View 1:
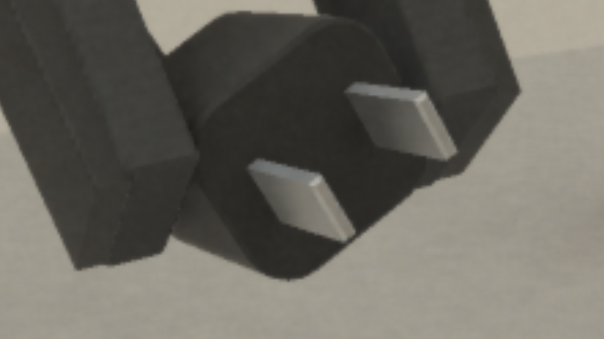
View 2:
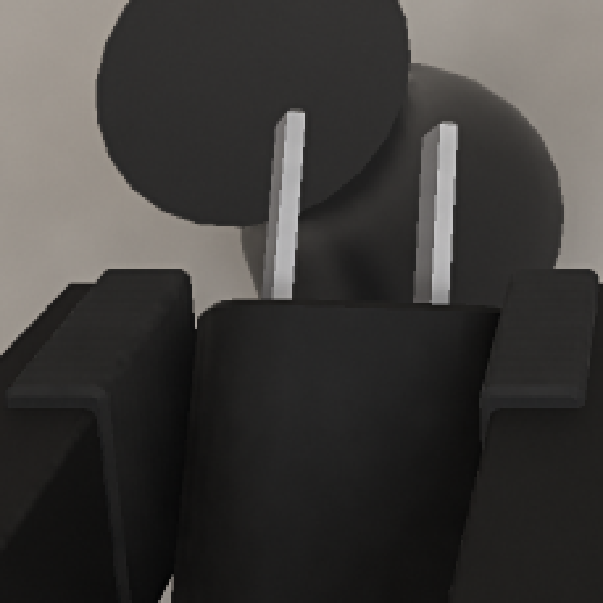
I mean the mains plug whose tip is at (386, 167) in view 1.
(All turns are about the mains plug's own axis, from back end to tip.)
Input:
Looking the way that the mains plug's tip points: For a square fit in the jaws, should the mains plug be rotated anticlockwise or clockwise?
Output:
anticlockwise
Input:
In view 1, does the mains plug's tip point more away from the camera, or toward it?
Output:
toward
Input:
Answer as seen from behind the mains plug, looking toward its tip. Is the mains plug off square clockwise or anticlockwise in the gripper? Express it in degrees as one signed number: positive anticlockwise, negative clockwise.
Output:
-23
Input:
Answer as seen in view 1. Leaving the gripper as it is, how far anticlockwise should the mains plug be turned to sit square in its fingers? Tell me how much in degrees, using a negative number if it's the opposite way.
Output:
-23
